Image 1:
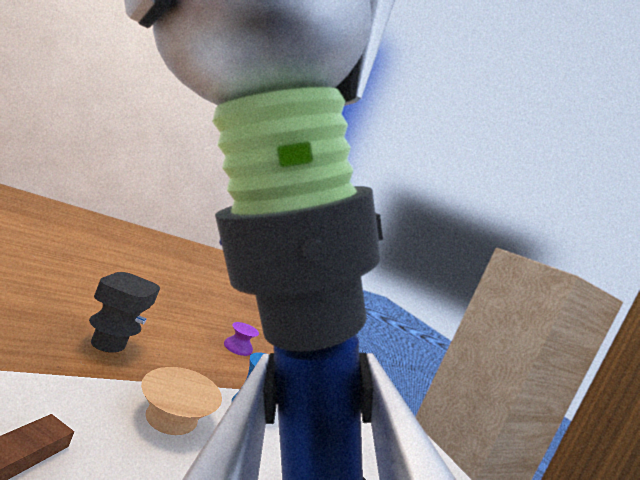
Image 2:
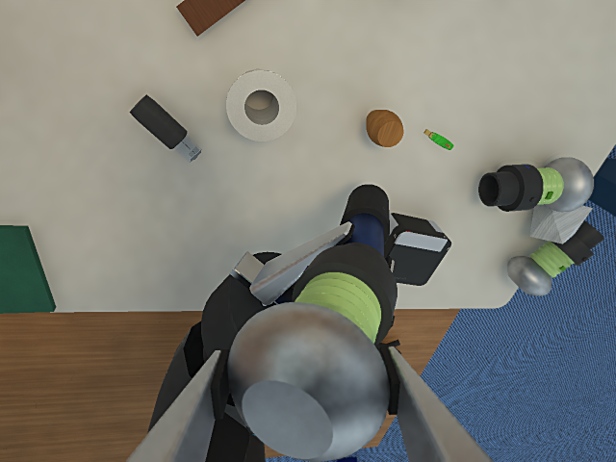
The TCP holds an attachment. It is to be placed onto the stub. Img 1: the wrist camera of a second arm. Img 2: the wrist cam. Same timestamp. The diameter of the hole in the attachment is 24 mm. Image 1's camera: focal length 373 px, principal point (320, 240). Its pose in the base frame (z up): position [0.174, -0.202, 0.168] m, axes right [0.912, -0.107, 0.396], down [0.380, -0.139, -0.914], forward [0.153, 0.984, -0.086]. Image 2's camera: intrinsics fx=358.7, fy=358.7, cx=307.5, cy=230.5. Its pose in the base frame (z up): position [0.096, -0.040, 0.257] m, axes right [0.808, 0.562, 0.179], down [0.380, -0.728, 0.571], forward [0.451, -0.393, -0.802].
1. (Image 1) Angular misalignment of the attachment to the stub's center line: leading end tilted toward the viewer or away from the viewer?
away

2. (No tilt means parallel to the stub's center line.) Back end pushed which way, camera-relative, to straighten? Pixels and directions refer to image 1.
Away from the camera.

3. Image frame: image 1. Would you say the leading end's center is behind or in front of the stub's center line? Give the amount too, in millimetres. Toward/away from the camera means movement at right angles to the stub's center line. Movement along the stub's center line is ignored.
0 mm
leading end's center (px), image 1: (315, 323)
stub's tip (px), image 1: (315, 333)
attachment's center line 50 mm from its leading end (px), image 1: (282, 134)
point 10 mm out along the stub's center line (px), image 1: (314, 298)
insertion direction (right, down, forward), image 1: [0.04, 0.99, 0.14]
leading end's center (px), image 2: (358, 270)
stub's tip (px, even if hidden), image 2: (359, 267)
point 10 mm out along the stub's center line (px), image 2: (357, 277)
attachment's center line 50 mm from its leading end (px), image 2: (327, 334)
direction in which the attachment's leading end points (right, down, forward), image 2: [0.34, -0.34, 0.88]
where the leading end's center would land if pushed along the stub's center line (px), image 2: (359, 267)
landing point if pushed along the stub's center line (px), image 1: (315, 333)

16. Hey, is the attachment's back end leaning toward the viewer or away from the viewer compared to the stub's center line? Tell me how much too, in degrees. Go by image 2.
away, 1°
